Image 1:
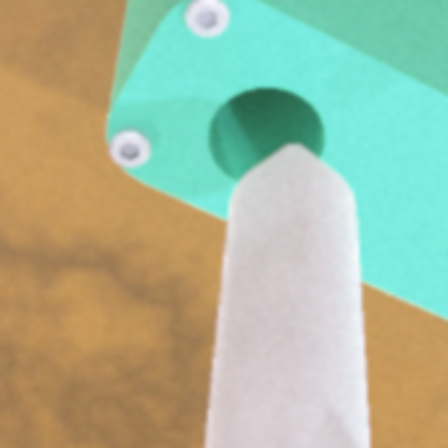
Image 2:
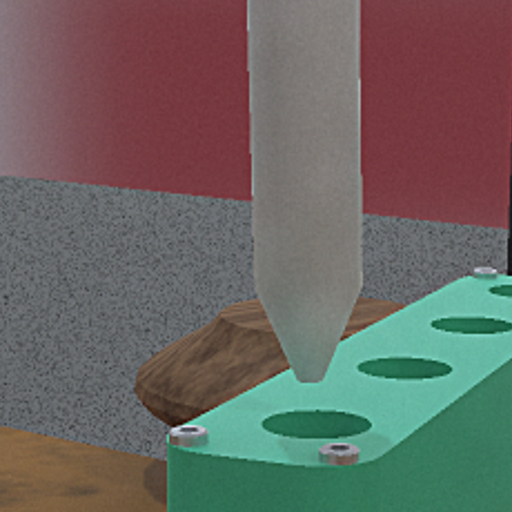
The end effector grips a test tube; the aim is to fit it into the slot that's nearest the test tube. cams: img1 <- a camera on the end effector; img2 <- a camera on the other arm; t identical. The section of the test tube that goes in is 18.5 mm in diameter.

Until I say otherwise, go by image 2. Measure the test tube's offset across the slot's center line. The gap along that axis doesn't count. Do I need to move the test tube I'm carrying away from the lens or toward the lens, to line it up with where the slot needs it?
I need to move it toward the lens.
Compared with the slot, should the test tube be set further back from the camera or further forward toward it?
Further forward
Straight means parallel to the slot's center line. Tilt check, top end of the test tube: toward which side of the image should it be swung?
Right
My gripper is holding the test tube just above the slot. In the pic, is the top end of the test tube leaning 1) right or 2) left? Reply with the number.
2
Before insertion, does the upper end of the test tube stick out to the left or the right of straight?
left
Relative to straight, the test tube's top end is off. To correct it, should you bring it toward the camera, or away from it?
away
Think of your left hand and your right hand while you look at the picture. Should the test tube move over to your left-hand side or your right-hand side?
It should move over to the right-hand side.
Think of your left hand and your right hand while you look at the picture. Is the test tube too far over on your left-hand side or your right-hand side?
It's too far over on the left-hand side.
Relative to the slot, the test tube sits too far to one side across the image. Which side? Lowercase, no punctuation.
left
